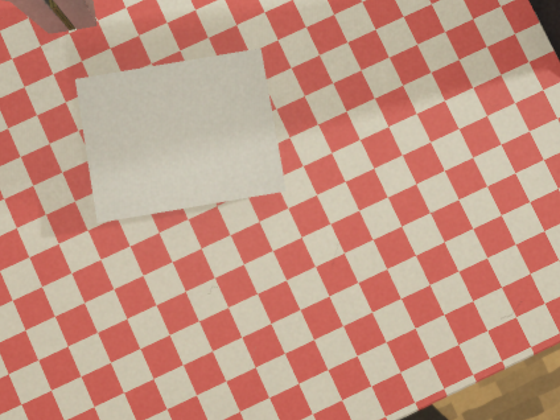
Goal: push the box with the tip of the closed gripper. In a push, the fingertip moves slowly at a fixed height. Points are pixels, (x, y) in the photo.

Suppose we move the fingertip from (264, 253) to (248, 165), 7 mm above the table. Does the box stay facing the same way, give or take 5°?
No
